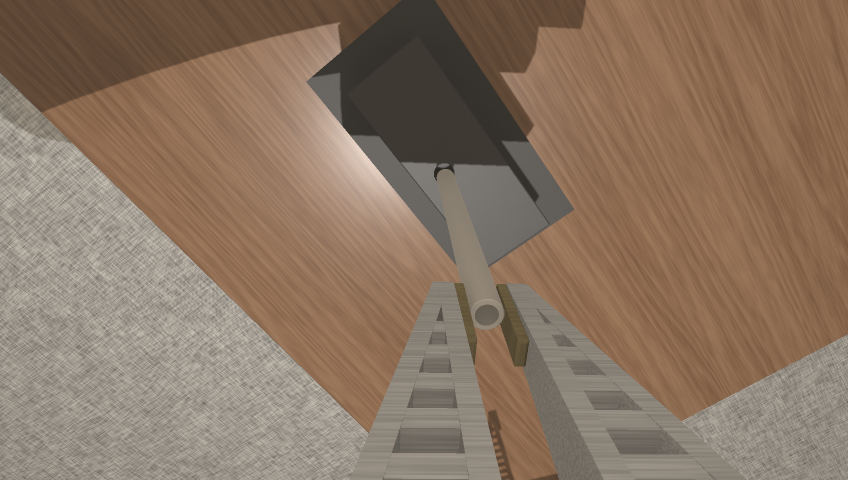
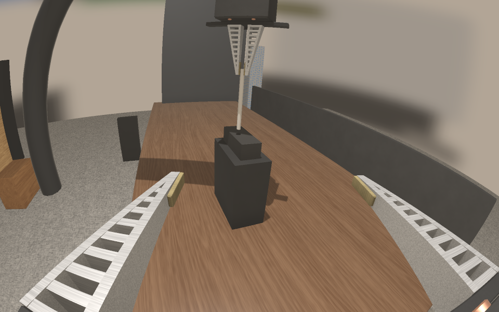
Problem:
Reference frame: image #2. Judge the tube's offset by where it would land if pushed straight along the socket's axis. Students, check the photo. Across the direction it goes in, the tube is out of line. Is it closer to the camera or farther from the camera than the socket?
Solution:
Farther
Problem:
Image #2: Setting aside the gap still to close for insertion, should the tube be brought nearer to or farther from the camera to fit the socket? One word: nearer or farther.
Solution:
nearer
